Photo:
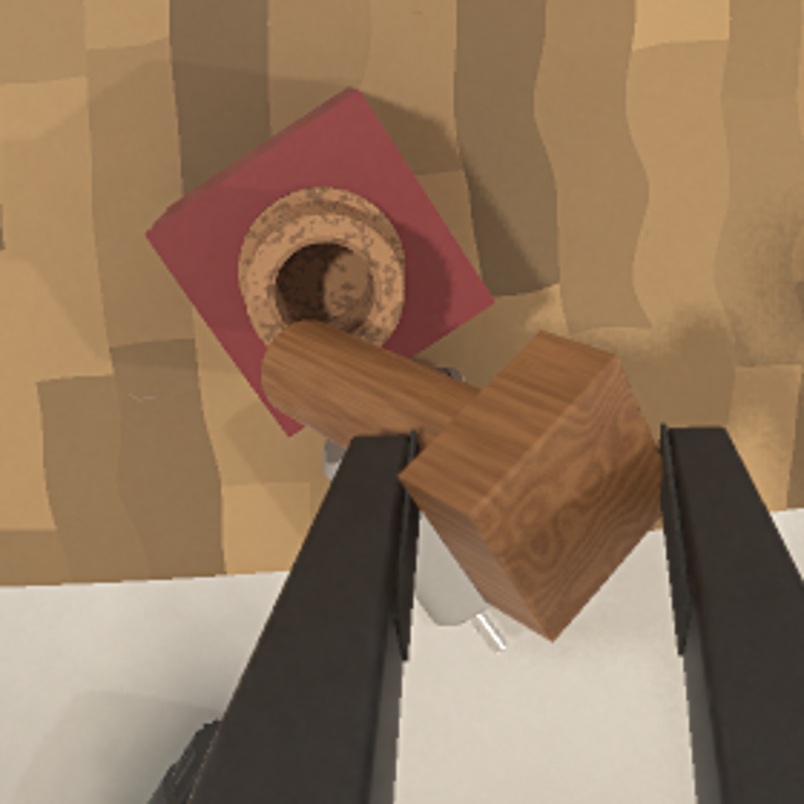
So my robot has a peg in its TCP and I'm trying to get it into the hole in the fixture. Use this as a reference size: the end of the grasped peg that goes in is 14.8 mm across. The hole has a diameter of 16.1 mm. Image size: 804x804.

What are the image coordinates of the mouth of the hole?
[324, 293]

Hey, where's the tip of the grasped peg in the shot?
[299, 365]

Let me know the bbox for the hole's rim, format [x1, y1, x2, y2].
[274, 243, 375, 343]

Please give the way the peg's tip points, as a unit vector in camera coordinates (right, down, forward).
[-0.64, -0.19, 0.74]

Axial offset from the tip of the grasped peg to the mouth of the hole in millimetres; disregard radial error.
Can't tell exactly when looking along the axis: probably 4 to 22 mm. A look from the side would help.

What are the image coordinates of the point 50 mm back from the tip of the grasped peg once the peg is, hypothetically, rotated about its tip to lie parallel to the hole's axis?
[302, 495]

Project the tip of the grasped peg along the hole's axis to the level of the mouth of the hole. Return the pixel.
[298, 349]

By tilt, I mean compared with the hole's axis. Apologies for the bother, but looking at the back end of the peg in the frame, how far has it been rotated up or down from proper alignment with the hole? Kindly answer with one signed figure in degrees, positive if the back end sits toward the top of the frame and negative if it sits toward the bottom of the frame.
-2°

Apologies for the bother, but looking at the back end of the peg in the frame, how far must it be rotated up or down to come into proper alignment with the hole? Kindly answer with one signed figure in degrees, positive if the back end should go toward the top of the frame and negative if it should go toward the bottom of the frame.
+2°

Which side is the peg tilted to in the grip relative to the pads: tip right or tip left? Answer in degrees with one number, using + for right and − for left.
-42

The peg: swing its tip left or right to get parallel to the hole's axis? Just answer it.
right

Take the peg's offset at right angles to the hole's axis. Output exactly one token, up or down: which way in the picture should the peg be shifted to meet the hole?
up

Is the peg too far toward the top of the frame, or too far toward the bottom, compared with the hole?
Too far toward the bottom

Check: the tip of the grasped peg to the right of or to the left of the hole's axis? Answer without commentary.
left

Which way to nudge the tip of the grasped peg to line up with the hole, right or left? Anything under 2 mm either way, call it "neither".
right
